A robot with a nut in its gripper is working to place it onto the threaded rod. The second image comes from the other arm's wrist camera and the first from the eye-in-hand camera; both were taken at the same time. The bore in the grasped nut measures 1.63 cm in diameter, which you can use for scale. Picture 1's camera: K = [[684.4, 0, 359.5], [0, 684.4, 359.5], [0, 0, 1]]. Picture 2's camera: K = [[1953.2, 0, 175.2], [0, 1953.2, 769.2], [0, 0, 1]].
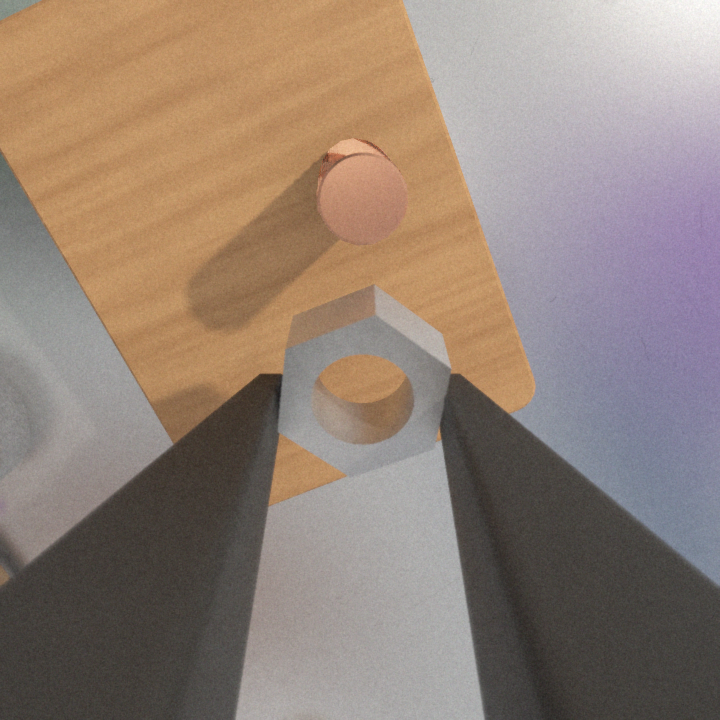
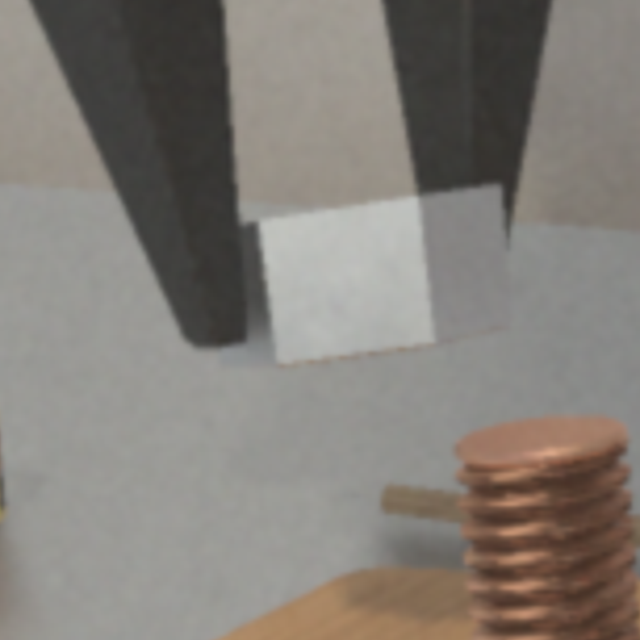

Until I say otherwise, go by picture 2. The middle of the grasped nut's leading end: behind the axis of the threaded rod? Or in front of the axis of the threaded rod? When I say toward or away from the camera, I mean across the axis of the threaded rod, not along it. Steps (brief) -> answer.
Leading end at (365, 347), threaded rod at (539, 433)
Gap along the axis ≈ 6.1 mm
Pushed straight on, it lands at (372, 408)
Its miss has a component of 46.0 px away from the viewer
Scale that way ≈ 2.05 px/mm
Offset = 46.0 / 2.05 = 22.4 mm
So: behind
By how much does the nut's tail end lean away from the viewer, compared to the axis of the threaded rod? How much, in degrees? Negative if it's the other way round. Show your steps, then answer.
If it were straight, the nut would be seen about 81° from end-on
It's seen about 86° from end-on
Its tail end leans 86 - 81 = 5° away from the viewer, so its leading end points toward the viewer
So: 5
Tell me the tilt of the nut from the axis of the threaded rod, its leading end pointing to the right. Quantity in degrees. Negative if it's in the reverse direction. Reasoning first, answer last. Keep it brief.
Leading end at (365, 347)
10 mm back along its center line: (353, 245)
If it were straight, that would be at (354, 245)
The difference has a component of 1.1 px to the left
At about 10.21 px/mm, that's 1.1 / 10.21 = 0.1 mm
Its tail end leans asin(0.1 / 10) = 1° that way, so its leading end points to the right
So: 1
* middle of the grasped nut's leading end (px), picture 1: (362, 362)
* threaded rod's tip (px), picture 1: (363, 199)
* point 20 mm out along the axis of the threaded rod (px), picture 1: (369, 221)
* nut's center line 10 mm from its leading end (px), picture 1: (362, 390)
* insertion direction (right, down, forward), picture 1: [-0.04, -0.37, 0.93]
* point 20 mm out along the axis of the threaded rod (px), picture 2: (520, 204)
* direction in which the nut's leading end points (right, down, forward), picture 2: [0.15, 0.96, 0.26]
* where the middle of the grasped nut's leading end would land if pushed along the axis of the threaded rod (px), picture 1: (360, 350)
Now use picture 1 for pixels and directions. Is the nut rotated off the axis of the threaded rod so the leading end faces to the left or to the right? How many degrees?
right, 3°
